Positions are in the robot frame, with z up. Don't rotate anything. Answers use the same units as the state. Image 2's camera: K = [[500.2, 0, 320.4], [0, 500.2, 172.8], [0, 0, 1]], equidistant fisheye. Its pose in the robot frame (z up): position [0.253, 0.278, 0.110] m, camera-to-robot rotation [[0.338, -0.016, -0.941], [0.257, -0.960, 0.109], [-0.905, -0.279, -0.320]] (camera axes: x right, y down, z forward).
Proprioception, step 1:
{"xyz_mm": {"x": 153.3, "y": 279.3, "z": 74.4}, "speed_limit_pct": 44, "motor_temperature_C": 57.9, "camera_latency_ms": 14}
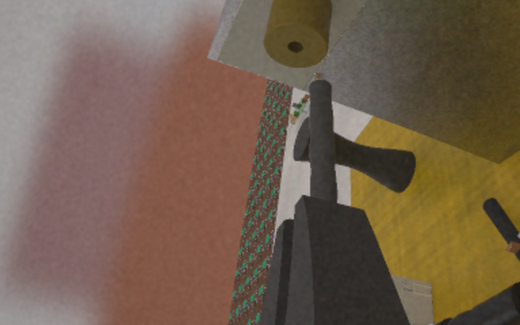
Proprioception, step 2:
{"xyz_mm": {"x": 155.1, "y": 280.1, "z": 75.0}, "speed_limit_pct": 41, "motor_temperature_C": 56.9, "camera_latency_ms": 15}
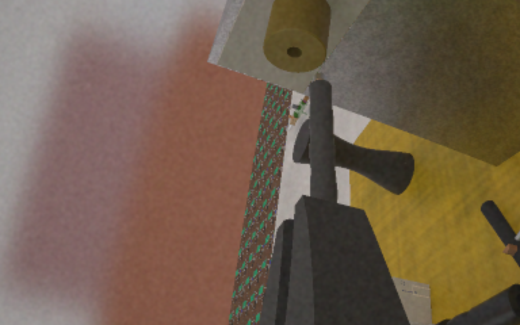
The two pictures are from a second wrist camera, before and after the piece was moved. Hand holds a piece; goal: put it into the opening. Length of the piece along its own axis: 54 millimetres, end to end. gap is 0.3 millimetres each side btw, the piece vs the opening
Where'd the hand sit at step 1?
{"x": 153.3, "y": 279.3, "z": 74.4}
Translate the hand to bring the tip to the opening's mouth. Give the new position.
{"x": 152.3, "y": 284.8, "z": 82.9}
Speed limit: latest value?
41%
